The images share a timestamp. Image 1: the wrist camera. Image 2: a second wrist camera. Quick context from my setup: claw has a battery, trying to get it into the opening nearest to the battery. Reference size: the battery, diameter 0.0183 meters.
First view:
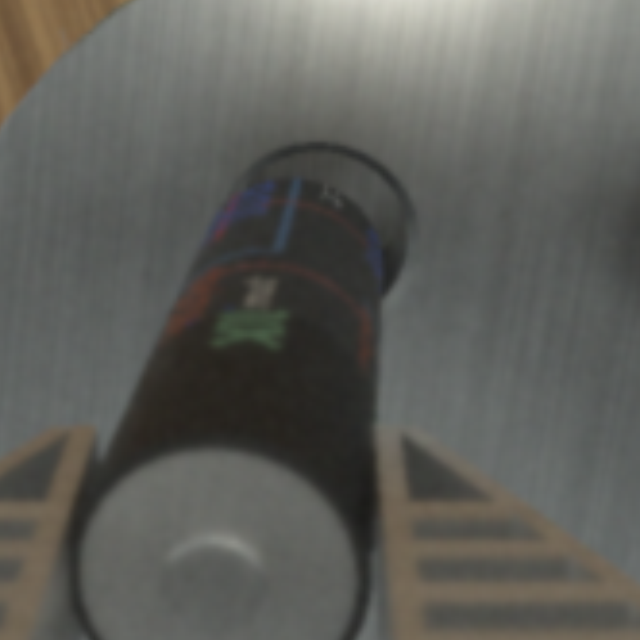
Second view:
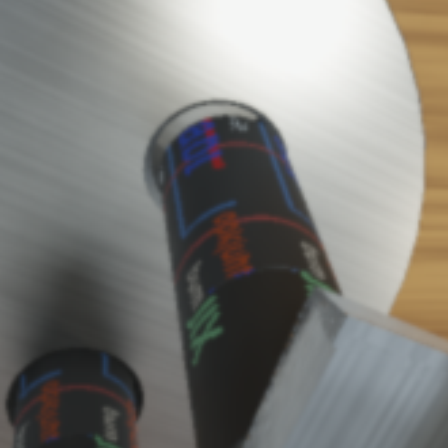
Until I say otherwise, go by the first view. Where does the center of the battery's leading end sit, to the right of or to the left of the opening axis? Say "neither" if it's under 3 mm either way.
neither

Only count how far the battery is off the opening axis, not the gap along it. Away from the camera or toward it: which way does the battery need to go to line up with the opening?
toward

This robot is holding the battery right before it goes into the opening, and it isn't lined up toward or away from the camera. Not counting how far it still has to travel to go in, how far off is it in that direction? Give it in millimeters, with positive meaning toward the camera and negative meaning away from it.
-1.0 mm

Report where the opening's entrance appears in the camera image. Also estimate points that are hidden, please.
(317, 241)

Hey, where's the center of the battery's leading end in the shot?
(292, 265)

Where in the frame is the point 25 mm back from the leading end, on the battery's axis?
(271, 350)

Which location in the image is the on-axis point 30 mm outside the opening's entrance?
(299, 333)

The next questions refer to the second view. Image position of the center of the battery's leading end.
(224, 173)

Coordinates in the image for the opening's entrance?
(217, 167)

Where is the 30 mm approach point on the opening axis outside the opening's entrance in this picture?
(245, 272)

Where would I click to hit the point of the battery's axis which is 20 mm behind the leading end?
(243, 244)

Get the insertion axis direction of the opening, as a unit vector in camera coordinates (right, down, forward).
[-0.22, -0.46, 0.86]

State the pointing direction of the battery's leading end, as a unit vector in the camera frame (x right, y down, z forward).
[-0.21, -0.46, 0.86]

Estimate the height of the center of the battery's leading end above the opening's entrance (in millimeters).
7.0

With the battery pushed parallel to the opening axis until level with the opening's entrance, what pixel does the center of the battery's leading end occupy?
(218, 152)

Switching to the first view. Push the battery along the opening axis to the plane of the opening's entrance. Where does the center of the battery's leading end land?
(296, 246)

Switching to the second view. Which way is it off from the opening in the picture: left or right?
Right

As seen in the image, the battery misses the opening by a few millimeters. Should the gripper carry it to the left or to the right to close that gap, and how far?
To the left, 0.8 mm
